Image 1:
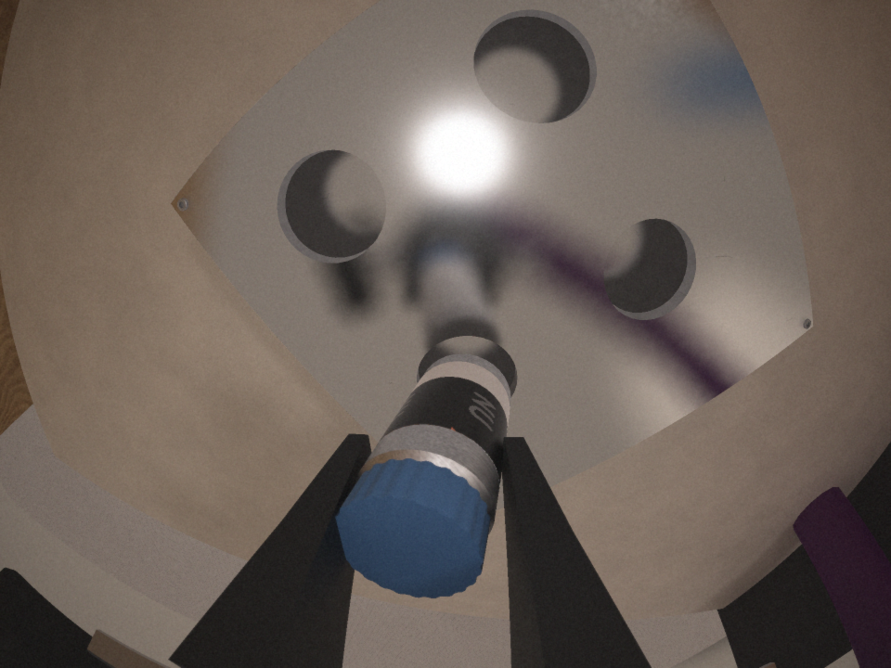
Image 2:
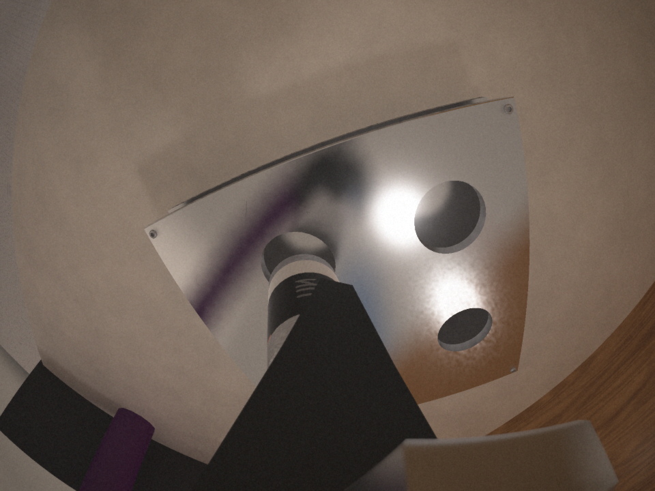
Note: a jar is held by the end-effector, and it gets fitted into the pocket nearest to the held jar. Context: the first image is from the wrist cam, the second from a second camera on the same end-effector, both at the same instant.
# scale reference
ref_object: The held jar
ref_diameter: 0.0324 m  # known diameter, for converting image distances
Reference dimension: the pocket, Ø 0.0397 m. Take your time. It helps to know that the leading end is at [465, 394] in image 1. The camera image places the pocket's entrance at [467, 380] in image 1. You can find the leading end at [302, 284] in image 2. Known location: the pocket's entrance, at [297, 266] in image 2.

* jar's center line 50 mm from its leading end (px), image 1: [431, 483]
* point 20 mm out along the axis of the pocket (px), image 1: [467, 412]
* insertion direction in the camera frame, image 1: [0.02, -0.46, 0.89]
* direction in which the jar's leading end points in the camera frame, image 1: [0.19, -0.30, 0.94]
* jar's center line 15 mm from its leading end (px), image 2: [306, 299]
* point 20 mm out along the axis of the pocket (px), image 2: [292, 288]
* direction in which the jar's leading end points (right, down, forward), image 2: [-0.18, -0.34, 0.92]
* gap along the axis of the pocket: 15.7 mm
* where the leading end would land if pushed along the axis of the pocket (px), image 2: [306, 267]
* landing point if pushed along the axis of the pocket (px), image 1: [465, 371]
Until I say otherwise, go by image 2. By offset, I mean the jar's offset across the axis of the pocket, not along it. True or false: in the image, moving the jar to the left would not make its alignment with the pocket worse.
True
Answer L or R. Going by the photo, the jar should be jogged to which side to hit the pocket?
L
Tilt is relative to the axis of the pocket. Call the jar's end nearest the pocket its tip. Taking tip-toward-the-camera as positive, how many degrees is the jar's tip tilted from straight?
-10 degrees
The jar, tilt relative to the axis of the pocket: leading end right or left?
left
